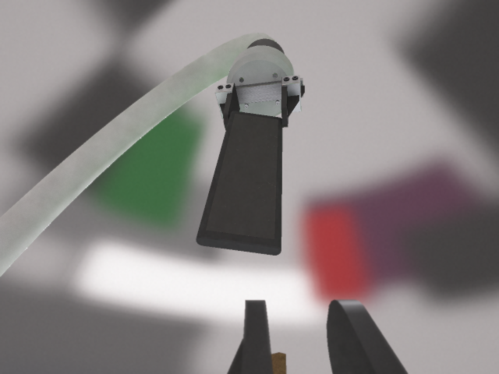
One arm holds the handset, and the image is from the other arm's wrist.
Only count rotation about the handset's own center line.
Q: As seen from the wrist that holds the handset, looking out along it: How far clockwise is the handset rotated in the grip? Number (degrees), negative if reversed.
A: -15

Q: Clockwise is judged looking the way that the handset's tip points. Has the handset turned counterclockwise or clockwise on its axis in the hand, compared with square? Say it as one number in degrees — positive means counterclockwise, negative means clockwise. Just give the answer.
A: 15
